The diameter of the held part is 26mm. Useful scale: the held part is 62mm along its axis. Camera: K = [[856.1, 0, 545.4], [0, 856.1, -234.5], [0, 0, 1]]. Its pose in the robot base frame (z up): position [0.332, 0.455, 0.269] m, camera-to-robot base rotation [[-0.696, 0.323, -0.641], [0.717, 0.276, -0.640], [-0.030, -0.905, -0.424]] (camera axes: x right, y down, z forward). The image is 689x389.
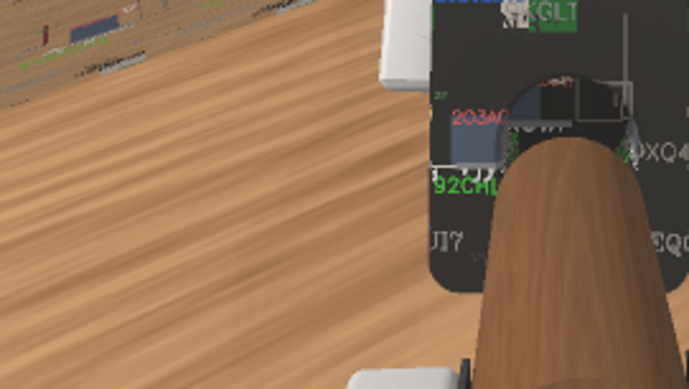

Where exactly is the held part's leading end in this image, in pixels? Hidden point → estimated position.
[569, 213]

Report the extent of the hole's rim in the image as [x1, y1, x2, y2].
[501, 79, 639, 221]

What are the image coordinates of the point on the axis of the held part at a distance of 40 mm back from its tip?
[577, 366]

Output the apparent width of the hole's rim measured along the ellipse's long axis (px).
143 px

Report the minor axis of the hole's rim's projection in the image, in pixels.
139 px

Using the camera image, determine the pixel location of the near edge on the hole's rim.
[566, 78]

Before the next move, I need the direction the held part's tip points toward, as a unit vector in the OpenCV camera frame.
[0.00, 0.04, 1.00]

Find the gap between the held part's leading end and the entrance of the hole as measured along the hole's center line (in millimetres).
26.1 mm

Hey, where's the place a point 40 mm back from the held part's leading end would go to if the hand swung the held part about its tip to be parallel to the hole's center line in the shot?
[576, 363]

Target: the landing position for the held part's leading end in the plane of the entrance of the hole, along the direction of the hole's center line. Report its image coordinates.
[566, 152]

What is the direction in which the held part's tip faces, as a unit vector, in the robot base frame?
[-0.63, -0.63, -0.46]

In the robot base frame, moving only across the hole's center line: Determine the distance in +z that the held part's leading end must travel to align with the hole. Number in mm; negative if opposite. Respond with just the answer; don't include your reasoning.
+0.4

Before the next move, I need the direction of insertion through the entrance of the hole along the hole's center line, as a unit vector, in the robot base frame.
[-0.63, -0.62, -0.47]

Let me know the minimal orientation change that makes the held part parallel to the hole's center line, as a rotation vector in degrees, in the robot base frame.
[0, 0, 0]
